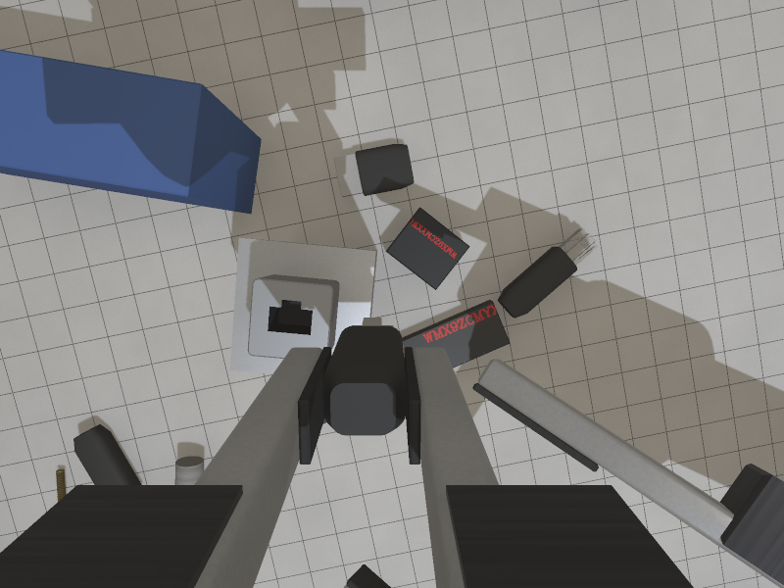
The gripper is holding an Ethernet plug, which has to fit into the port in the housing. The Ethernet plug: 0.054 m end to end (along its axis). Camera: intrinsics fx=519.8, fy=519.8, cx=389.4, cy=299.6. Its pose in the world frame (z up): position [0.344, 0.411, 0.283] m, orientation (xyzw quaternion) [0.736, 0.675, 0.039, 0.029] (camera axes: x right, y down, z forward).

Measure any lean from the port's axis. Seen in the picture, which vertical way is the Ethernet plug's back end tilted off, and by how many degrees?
Down, 4°
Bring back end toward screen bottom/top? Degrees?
Toward screen top, 4°
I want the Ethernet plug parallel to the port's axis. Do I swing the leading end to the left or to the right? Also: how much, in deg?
Left, 1°
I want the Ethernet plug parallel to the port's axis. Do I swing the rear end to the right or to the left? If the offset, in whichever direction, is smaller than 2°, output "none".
none
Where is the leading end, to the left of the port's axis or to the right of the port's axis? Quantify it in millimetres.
Right, 23.0 mm
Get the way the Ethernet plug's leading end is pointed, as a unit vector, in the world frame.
[-0.07, 0.02, -1.00]
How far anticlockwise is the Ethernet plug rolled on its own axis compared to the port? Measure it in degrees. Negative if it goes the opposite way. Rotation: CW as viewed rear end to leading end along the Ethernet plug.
6
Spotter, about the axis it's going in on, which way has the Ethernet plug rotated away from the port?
Counterclockwise
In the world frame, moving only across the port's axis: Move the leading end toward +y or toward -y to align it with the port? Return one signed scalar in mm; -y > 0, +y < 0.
22.6
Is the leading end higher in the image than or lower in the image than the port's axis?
Lower
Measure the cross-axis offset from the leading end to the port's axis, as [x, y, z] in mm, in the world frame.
[-6.4, -22.6, 0.0]
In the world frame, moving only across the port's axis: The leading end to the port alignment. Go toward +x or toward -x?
-x
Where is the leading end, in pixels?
(372, 336)
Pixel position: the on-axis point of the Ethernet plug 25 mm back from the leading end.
(369, 362)
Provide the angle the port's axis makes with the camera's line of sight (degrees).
13°
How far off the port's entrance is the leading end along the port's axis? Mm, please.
Hard to tell from nearly end-on: probably 0 to 3 mm. A side view would help.
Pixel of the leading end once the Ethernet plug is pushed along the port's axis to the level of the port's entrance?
(372, 336)
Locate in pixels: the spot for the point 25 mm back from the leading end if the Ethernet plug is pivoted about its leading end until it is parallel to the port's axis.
(371, 354)
